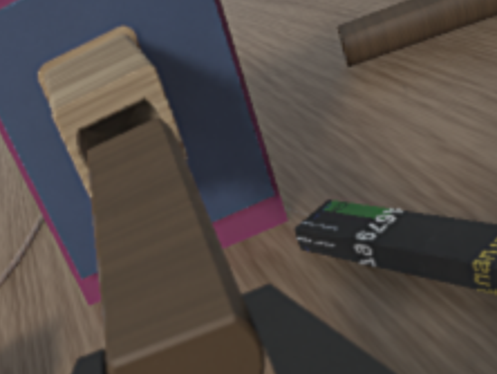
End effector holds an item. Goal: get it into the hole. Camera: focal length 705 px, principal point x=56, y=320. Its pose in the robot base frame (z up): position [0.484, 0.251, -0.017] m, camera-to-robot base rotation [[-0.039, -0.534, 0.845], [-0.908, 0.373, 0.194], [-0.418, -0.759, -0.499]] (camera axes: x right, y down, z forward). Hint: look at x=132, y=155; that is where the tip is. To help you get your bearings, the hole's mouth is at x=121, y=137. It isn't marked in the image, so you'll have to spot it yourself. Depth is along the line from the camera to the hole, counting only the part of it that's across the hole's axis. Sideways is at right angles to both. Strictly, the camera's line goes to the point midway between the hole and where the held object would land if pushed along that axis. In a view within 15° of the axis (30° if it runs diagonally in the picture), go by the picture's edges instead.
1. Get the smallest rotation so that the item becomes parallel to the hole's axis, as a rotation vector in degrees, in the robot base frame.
[0, 0, 4]

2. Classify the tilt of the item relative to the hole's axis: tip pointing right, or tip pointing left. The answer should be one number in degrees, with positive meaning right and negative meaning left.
4

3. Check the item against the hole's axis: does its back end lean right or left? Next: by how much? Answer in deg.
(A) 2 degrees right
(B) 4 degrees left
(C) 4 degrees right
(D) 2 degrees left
B

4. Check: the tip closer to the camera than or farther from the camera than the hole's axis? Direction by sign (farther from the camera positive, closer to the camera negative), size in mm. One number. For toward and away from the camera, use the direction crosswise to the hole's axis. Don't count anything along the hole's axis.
0

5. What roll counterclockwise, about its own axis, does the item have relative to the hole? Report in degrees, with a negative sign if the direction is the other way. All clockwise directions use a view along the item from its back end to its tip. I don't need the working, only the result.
1

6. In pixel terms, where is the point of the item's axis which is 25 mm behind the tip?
x=143, y=197

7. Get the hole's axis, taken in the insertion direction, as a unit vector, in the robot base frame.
[1.00, 0.03, 0.00]

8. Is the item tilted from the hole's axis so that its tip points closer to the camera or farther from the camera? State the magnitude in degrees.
0 degrees

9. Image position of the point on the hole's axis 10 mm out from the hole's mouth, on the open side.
x=127, y=149

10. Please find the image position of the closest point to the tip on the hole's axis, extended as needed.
x=130, y=156
